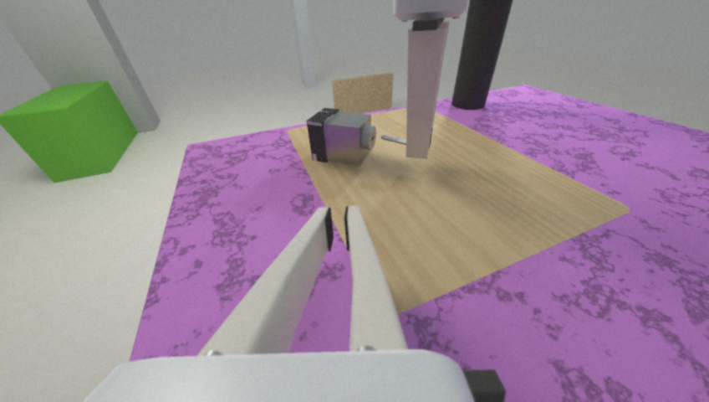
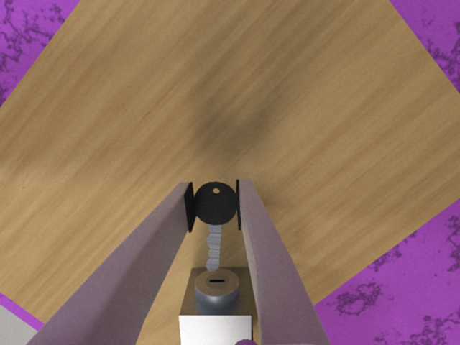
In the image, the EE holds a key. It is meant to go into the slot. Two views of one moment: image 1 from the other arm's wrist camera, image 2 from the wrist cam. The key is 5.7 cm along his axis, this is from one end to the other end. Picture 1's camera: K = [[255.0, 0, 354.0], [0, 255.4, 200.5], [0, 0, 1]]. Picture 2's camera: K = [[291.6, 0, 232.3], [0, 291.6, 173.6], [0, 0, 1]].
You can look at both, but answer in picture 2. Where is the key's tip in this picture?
(211, 270)

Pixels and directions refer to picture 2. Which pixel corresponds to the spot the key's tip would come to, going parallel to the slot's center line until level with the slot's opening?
(212, 282)

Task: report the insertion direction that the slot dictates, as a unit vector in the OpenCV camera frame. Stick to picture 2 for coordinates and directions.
[0.02, 0.96, 0.29]

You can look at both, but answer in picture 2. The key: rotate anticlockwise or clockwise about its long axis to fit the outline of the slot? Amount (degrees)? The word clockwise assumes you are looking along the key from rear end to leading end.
0°

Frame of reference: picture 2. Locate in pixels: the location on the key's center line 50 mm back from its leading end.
(216, 193)

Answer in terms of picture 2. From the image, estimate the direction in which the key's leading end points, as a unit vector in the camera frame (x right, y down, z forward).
[-0.07, 0.97, 0.22]

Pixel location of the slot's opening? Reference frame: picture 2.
(217, 281)

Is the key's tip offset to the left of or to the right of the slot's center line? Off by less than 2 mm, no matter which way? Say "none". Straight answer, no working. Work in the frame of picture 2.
left

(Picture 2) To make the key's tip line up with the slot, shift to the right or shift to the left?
right

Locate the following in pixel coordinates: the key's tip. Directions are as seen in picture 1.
(381, 136)

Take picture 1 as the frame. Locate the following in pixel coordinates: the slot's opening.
(372, 138)

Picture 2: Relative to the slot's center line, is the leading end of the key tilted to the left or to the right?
left

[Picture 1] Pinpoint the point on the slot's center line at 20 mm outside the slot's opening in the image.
(389, 140)

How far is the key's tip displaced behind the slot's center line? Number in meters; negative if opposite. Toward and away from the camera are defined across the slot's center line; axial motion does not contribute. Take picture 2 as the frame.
-0.001

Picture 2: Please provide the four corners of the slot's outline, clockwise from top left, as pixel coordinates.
(209, 279), (224, 279), (224, 282), (209, 282)

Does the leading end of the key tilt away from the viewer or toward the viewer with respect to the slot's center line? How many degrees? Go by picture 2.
toward, 3°

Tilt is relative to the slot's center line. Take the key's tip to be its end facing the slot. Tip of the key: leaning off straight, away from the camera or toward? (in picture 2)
Toward

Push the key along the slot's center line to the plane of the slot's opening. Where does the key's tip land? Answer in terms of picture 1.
(373, 135)

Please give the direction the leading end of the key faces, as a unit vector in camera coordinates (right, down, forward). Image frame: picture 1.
[-0.90, -0.30, 0.32]

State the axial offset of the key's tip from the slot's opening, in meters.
0.009 m
